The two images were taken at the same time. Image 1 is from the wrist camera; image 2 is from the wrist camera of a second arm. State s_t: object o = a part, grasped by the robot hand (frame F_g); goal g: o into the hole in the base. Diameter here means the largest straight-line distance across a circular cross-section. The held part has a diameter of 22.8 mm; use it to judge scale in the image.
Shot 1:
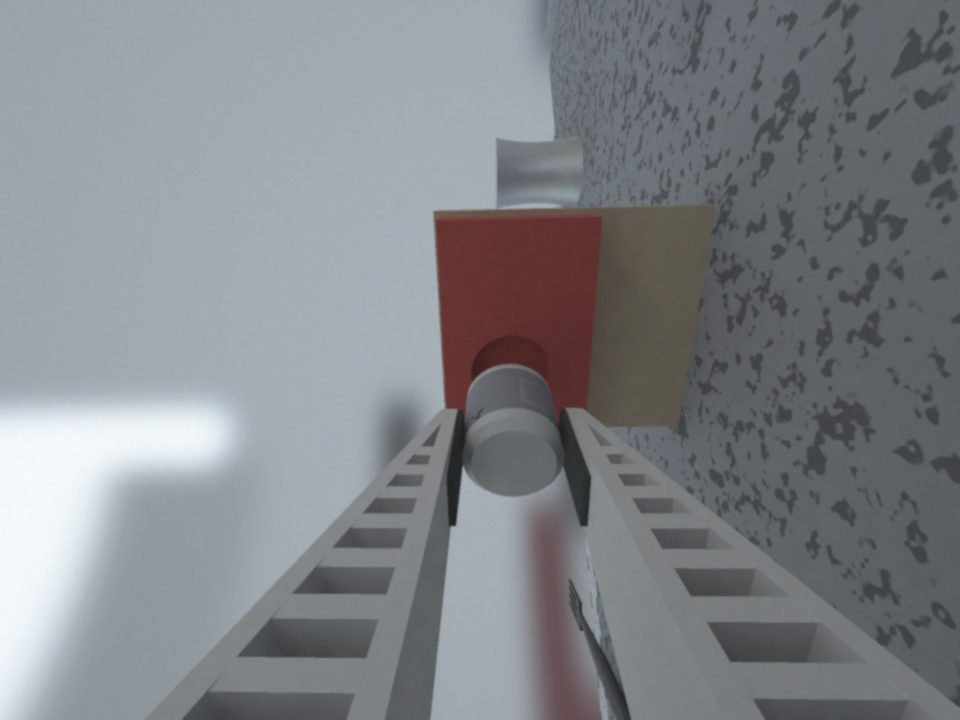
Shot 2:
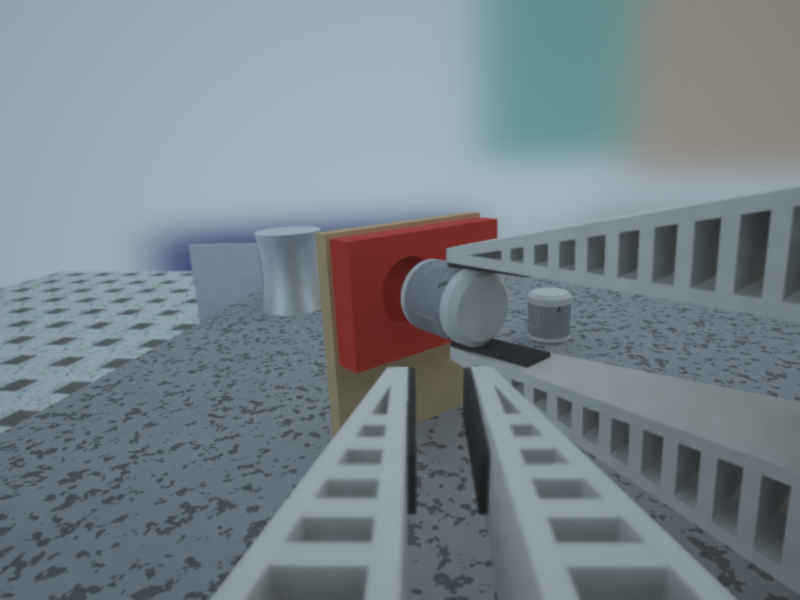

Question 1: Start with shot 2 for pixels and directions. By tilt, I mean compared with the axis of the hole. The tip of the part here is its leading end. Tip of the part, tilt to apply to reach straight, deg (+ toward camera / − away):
5.6°

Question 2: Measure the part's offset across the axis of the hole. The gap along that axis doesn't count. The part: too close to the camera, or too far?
Too close

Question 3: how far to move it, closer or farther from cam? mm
farther, 2 mm
